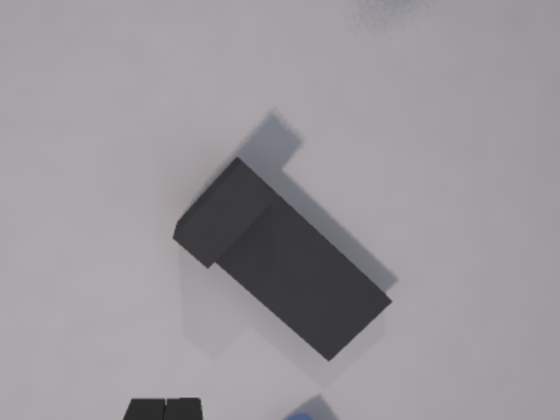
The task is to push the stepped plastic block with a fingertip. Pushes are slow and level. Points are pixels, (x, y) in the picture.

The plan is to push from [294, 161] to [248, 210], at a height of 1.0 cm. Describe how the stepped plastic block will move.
It slides, and turns counterclockwise by about 25° (seen from above).
